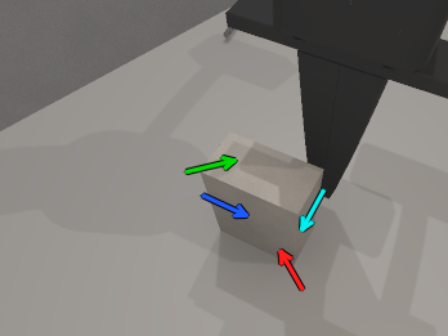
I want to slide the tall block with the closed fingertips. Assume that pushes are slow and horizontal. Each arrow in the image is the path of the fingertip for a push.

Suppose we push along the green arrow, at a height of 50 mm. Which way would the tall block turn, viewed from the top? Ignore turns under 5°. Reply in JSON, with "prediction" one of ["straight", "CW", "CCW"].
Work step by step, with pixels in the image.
The push goes from (186, 171) to (234, 160).
In the image, it goes mostly right.
The center of mass is at (264, 204). Projected to the push's height, it's at (263, 184).
The push's line passes above the center of mass.
Pushing right, above the center of mass, turns it clockwise.
Answer: {"prediction": "CW"}
